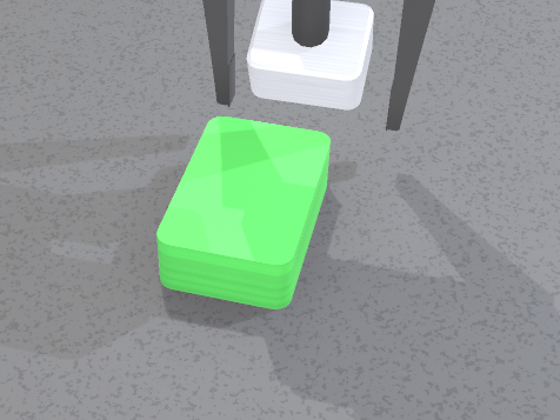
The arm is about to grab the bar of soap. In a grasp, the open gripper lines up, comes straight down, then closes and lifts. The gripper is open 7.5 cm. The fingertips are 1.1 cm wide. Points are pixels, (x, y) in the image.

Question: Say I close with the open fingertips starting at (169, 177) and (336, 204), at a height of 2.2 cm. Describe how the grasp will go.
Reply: It's held firmly, and lifts cleanly.
